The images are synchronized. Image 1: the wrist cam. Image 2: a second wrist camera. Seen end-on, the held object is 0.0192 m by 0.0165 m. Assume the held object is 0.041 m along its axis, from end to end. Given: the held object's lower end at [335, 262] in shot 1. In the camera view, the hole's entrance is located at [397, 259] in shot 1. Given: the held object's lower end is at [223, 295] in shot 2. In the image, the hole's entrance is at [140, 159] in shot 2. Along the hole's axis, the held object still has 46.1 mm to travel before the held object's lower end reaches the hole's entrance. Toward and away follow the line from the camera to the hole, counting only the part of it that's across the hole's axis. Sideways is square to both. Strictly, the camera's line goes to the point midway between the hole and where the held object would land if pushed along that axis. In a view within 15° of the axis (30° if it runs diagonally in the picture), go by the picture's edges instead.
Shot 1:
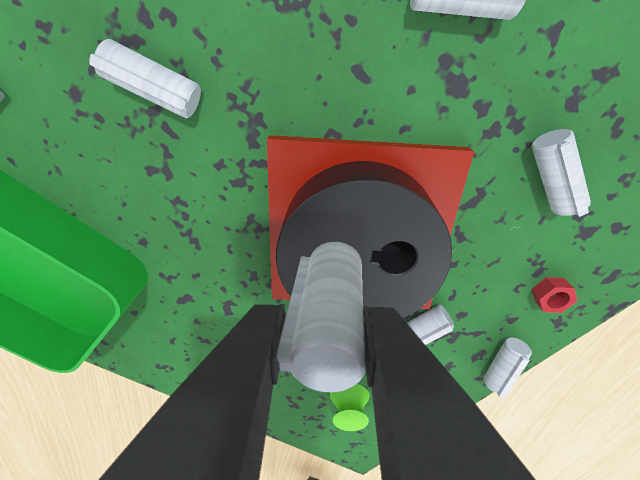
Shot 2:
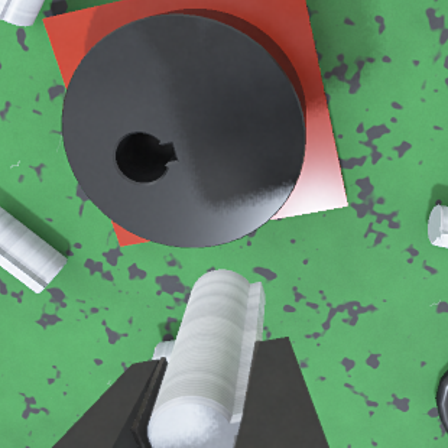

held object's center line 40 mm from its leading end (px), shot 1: [326, 368]
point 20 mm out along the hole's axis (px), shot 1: [404, 284]
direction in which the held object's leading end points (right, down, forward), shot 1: [0.09, -0.51, 0.86]
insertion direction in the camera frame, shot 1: [0.04, -0.50, 0.86]
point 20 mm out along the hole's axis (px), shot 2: [118, 183]
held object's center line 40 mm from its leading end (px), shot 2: [193, 435]
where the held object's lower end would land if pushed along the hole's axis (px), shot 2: [246, 211]
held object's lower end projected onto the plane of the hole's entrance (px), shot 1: [335, 203]
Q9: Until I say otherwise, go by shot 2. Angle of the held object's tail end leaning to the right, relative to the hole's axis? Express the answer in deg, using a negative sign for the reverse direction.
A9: +1
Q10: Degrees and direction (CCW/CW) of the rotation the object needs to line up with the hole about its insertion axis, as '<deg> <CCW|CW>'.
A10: 2 CW
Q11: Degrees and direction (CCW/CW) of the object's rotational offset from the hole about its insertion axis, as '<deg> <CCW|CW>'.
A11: 2 CCW
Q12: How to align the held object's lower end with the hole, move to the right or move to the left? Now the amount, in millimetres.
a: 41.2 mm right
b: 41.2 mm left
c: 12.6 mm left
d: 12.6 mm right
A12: b
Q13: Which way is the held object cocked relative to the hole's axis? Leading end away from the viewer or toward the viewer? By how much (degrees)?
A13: away, 2 degrees
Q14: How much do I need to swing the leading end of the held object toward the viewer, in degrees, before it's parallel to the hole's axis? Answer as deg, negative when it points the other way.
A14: +2
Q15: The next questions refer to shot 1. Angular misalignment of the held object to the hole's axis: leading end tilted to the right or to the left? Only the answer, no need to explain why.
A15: right
